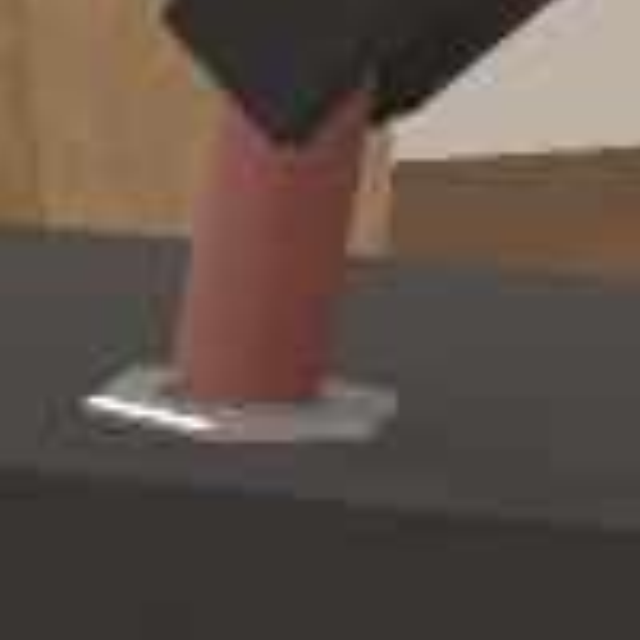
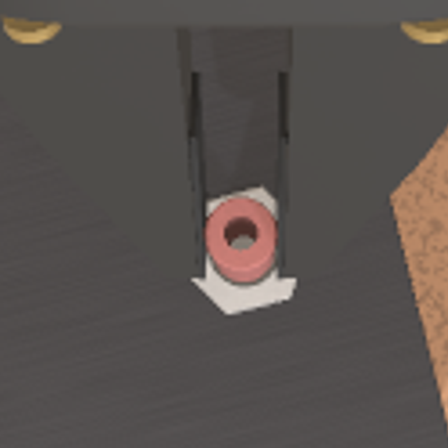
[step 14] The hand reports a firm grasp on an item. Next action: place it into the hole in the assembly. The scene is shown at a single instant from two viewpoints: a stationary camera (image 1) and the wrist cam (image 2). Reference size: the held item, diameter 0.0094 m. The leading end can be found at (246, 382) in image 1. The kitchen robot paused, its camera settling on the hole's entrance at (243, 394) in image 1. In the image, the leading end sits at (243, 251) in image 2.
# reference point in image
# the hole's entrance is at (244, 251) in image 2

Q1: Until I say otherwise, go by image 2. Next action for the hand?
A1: Swing the item's back end 8° toward the bottom of the picture, pivoting on its leading end. Then guide it straight in.
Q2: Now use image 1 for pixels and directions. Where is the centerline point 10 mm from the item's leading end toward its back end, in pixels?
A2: (273, 228)
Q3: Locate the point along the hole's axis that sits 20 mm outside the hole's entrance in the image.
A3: (259, 78)
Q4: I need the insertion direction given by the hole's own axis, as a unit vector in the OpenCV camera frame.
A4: [-0.04, 1.00, 0.07]
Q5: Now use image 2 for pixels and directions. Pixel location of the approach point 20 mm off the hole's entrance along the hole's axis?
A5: (242, 259)
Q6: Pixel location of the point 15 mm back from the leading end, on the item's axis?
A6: (242, 242)
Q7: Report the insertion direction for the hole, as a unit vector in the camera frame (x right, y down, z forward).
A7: [0.00, -0.08, 1.00]
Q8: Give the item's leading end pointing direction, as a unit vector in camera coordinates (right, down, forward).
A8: [0.00, 0.05, 1.00]
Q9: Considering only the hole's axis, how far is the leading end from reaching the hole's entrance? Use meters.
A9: 0.0008 m
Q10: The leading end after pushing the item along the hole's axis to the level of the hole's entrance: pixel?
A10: (243, 250)
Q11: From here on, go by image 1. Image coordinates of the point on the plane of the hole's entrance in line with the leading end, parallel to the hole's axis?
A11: (245, 394)
